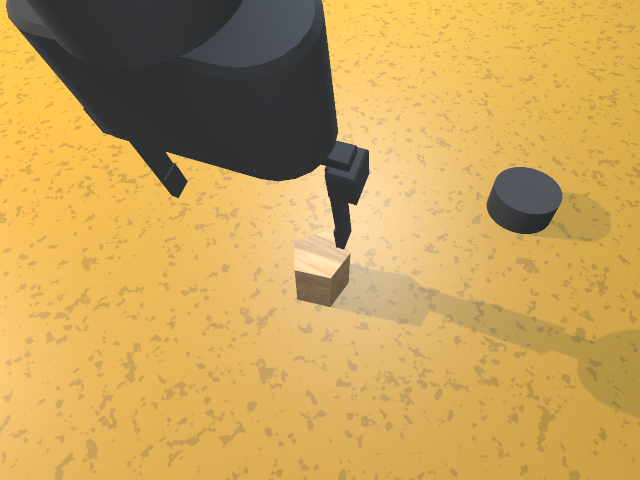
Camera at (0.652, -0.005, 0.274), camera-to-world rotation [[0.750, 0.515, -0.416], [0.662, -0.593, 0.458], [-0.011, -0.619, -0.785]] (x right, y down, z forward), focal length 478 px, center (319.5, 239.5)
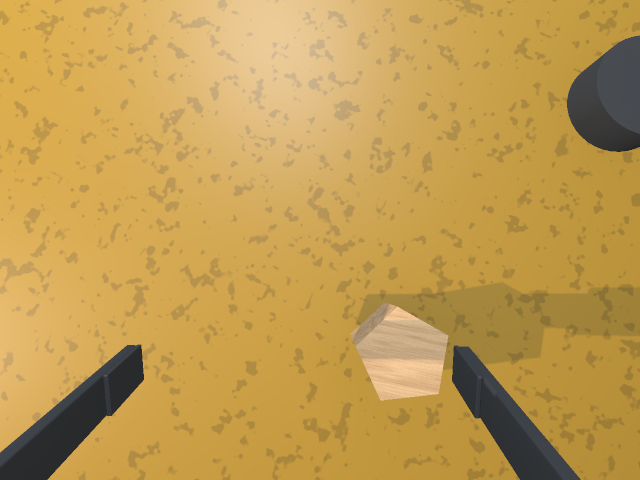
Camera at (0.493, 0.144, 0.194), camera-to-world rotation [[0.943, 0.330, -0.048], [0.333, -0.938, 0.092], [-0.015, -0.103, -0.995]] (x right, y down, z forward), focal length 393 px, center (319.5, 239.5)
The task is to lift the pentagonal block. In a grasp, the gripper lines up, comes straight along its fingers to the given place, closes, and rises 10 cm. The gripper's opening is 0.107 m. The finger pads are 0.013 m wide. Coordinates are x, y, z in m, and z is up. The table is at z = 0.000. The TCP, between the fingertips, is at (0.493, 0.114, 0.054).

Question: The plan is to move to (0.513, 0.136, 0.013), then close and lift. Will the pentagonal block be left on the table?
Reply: No

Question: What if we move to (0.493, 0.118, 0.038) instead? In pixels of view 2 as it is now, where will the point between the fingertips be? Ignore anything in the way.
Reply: (302, 345)
